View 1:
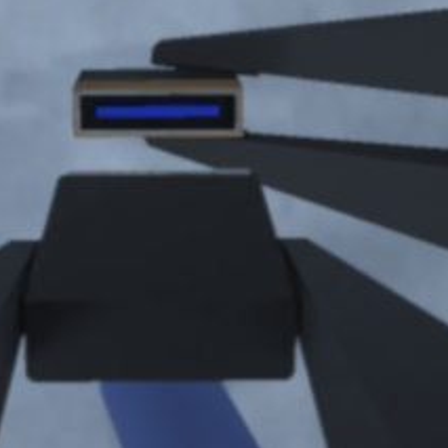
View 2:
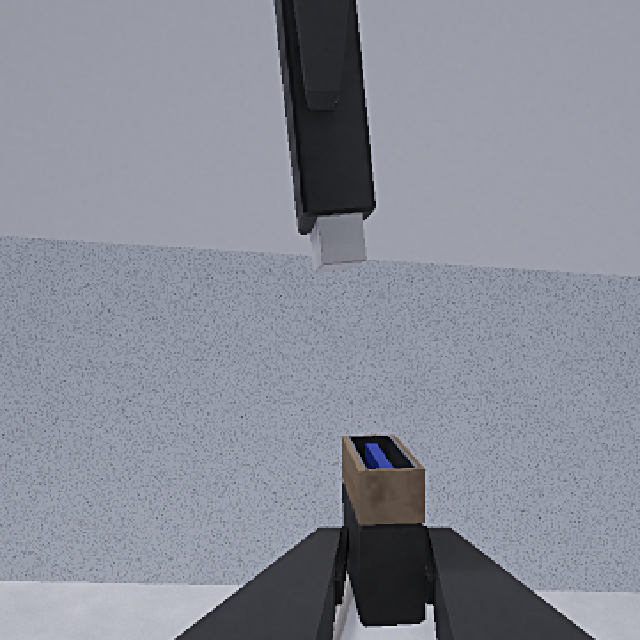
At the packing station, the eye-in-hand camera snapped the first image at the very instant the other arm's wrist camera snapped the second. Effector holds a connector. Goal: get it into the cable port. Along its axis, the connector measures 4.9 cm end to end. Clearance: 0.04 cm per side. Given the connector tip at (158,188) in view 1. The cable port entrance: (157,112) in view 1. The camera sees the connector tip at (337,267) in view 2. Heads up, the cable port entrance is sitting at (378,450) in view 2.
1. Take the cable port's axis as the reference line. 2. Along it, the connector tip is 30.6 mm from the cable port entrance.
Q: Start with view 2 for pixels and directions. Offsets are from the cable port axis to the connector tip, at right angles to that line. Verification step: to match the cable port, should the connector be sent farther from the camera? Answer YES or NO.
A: YES

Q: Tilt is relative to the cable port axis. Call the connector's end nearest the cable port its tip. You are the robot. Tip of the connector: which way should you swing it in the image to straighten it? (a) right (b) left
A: b

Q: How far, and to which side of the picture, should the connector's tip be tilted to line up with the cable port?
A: 5° to the left

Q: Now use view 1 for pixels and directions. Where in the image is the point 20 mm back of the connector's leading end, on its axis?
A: (159,238)

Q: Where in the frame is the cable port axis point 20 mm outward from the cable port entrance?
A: (157,135)

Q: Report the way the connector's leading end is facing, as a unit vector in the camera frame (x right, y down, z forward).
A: [-0.01, -0.23, 0.97]

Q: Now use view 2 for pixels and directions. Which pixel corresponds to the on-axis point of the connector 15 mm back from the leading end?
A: (328,175)

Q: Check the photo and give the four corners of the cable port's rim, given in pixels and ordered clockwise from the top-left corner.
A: (349,436), (388,435), (415,467), (366,469)

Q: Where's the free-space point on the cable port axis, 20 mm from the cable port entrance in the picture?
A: (377,331)

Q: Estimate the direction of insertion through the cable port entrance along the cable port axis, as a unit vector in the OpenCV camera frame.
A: [0.01, 1.00, 0.09]

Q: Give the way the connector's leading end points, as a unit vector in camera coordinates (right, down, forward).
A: [0.10, 0.99, 0.10]

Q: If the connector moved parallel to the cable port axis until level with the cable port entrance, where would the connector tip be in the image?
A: (340,451)

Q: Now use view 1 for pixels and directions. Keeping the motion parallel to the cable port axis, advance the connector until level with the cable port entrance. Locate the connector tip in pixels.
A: (158,144)
